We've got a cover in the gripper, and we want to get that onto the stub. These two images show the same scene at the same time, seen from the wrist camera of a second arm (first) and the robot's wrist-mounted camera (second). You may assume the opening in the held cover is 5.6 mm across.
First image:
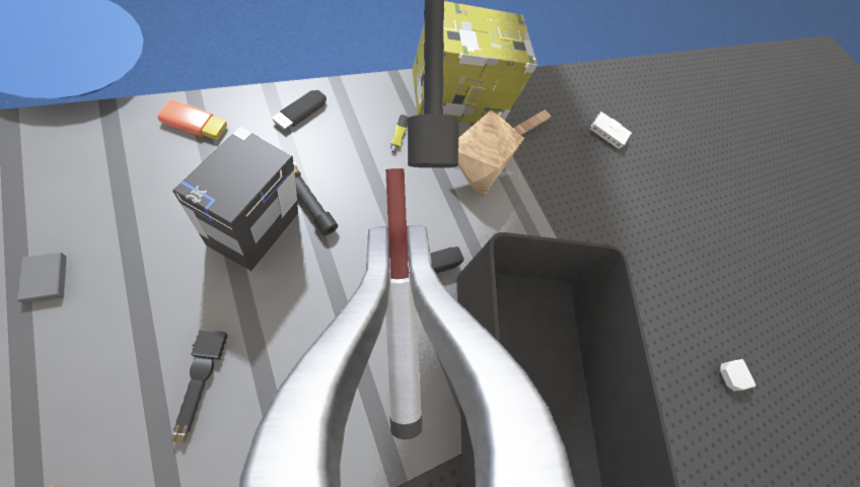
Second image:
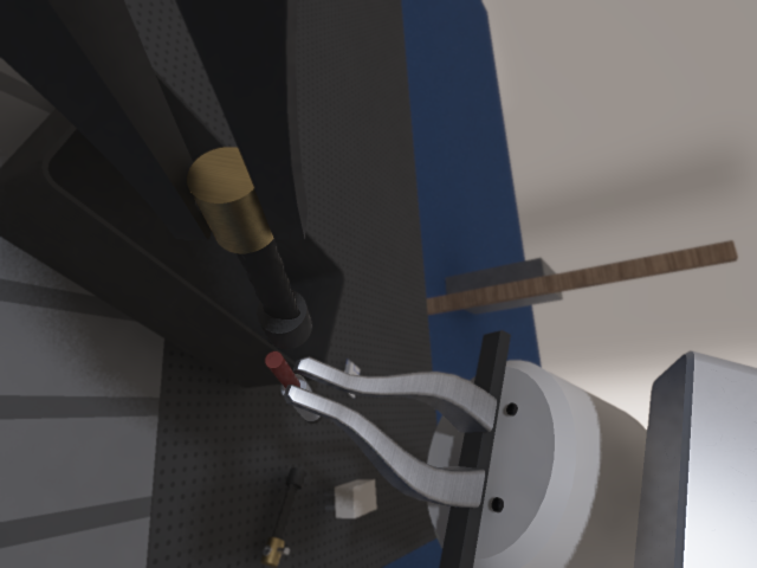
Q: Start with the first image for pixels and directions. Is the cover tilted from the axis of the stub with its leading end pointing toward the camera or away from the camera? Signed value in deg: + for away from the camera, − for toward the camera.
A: 1

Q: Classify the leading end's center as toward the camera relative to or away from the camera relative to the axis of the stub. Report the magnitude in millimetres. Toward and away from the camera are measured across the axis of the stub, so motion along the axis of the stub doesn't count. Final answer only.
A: Toward, 0.5 mm

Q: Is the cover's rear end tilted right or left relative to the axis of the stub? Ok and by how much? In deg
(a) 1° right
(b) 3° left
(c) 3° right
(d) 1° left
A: c

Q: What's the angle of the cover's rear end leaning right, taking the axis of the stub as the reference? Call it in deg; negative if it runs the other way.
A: 3
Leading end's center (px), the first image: (432, 166)
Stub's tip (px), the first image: (394, 169)
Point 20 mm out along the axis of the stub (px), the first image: (391, 94)
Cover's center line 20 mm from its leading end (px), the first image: (433, 90)
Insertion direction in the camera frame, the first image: [0.04, 0.99, 0.10]
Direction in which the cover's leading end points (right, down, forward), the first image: [-0.01, 0.99, 0.11]
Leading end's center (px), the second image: (289, 328)
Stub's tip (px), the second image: (274, 359)
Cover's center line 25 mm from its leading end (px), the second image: (273, 290)
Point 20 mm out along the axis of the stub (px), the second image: (256, 336)
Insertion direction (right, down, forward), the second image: [0.02, 0.47, 0.88]
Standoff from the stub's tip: 0.5 mm
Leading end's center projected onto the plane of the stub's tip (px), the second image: (289, 328)
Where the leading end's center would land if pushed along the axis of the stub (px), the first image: (432, 167)
